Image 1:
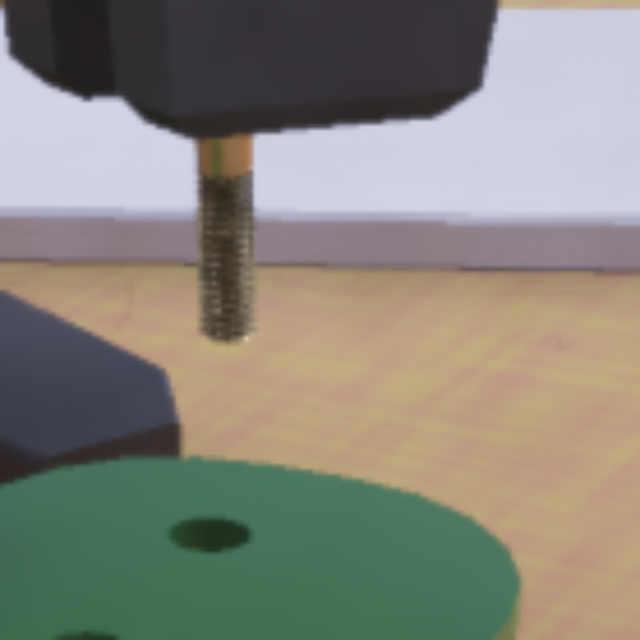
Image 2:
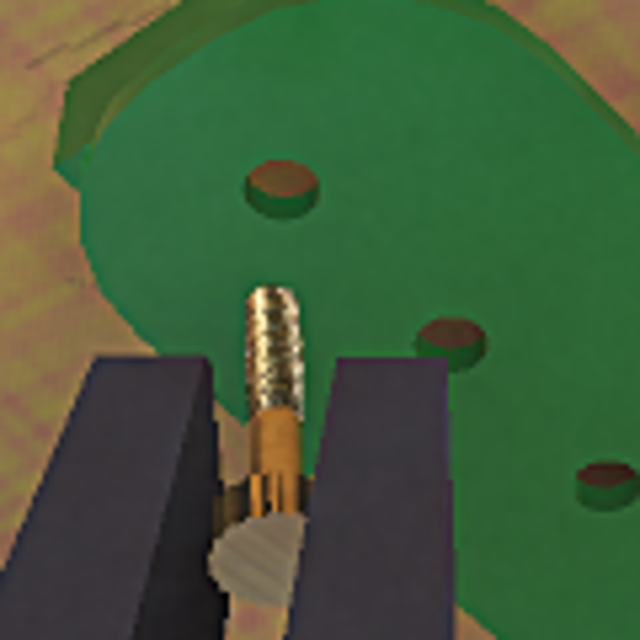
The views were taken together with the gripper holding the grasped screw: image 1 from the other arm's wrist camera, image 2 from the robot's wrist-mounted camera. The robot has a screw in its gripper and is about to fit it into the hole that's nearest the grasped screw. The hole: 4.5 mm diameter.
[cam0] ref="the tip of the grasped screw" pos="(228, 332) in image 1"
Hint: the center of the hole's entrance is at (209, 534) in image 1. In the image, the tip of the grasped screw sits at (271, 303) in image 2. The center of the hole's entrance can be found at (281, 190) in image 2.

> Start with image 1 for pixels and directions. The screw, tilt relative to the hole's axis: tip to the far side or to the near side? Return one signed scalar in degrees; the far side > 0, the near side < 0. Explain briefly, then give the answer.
If it were straight, the screw would be seen about 70° from end-on
It's seen about 65° from end-on
Its tail end leans 70 - 65 = 5° to the near side, so its tip points to the far side
Answer: 5
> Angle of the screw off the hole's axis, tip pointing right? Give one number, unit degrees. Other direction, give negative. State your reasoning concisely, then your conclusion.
Tip at (228, 332)
10 mm back along its center line: (223, 152)
If it were straight, that would be at (230, 146)
The difference has a component of 6.5 px left
At about 20.04 px/mm, that's 6.5 / 20.04 = 0.3 mm
Its tail end leans asin(0.3 / 10) = 2° that way, so its tip points right
Answer: 2
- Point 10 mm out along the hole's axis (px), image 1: (211, 359)
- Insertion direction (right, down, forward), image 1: [0.04, 0.91, 0.41]
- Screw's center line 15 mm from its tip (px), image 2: (277, 509)
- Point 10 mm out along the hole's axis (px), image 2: (273, 302)
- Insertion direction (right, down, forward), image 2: [-0.05, -0.61, 0.79]
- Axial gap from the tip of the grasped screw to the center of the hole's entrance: 11.3 mm
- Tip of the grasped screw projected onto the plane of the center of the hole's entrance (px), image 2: (281, 176)
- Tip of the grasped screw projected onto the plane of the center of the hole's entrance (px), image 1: (225, 531)
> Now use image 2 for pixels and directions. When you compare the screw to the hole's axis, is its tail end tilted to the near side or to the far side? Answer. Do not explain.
Far side
